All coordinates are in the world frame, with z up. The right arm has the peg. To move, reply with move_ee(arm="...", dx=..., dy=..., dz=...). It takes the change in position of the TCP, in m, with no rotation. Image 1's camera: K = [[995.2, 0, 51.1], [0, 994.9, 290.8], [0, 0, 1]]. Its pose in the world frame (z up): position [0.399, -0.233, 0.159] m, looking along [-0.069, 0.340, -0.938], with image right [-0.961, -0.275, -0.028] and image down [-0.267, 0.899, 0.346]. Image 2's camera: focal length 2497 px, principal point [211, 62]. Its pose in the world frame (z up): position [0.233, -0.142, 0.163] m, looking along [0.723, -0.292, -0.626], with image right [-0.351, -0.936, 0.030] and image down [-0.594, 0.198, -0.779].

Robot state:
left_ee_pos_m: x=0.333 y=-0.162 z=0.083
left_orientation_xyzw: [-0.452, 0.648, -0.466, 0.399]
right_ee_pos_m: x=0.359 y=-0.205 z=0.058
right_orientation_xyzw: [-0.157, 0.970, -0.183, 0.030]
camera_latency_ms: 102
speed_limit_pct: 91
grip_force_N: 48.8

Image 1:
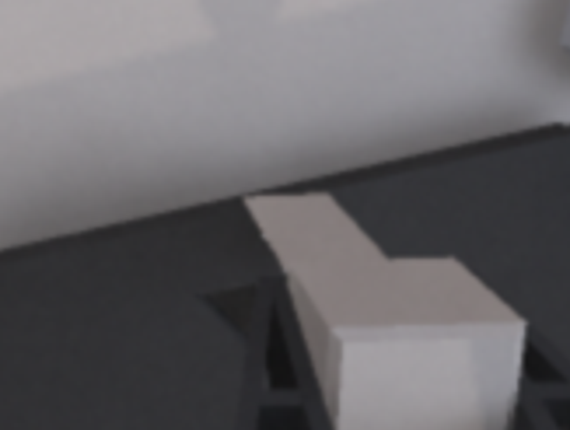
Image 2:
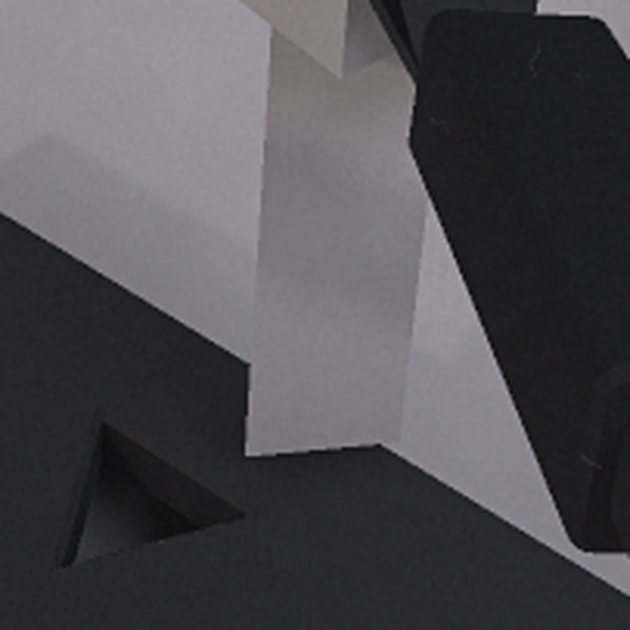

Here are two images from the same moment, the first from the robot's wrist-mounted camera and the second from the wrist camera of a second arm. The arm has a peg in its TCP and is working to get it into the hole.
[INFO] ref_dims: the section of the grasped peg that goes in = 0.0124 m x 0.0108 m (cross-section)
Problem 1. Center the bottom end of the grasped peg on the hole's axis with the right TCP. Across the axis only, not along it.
move_ee(arm="right", dx=-0.002, dy=0.015, dz=0.000)
